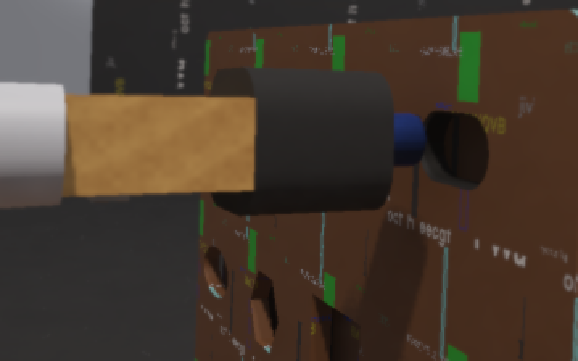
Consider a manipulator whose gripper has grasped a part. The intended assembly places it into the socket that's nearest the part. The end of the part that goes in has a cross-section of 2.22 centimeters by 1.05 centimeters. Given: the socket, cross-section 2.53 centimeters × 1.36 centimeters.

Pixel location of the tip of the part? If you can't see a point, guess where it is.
(401, 138)
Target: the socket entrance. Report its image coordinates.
(451, 148)
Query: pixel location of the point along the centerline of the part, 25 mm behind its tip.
(286, 139)
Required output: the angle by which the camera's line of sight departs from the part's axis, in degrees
63
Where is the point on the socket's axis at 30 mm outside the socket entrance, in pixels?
(314, 150)
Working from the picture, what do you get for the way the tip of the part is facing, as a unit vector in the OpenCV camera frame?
[0.89, 0.03, 0.46]
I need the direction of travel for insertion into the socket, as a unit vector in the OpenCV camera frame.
[0.87, 0.03, 0.48]
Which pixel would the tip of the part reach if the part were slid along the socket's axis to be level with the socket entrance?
(430, 138)
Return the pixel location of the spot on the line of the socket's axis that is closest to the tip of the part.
(421, 149)
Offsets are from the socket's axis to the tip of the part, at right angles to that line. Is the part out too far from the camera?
Yes
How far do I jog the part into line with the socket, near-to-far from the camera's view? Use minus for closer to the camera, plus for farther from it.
-8.4 mm
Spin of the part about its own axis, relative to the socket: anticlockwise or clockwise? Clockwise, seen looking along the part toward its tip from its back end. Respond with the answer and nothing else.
anticlockwise
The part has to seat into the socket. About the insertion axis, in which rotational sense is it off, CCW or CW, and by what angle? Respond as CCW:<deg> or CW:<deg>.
CCW:3
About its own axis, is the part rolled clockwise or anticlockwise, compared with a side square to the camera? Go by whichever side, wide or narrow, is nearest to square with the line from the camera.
clockwise
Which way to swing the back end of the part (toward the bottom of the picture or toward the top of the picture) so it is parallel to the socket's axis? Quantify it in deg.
0°
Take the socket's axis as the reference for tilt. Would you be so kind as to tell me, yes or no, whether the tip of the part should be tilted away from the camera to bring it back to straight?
Yes
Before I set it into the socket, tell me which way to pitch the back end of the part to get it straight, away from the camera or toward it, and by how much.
Toward the camera by 2°
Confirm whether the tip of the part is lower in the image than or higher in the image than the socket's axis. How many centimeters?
0.22 cm higher
